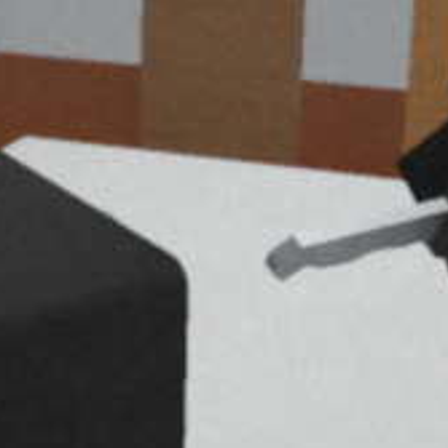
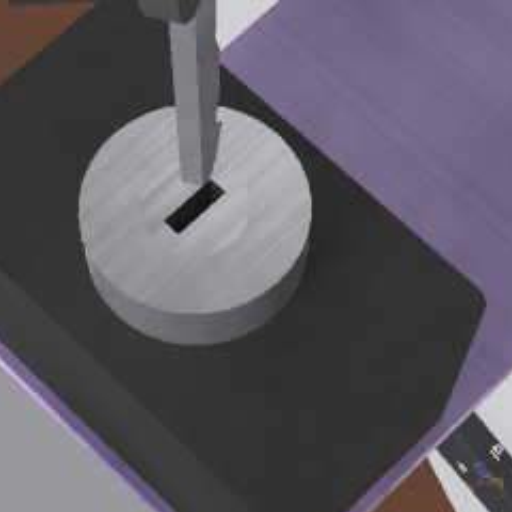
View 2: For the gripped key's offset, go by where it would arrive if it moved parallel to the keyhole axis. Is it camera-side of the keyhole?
Yes.
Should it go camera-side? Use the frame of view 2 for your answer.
No.
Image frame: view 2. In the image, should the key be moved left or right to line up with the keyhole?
Left
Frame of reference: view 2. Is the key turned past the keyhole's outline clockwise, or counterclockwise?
counterclockwise
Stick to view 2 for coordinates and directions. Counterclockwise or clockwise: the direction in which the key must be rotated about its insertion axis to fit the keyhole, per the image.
clockwise
